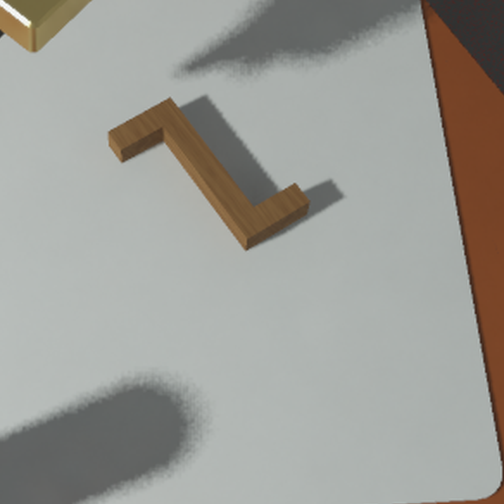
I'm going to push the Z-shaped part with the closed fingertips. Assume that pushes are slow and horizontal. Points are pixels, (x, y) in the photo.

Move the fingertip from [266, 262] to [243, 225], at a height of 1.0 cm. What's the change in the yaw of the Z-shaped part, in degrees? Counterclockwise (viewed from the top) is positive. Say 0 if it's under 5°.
0
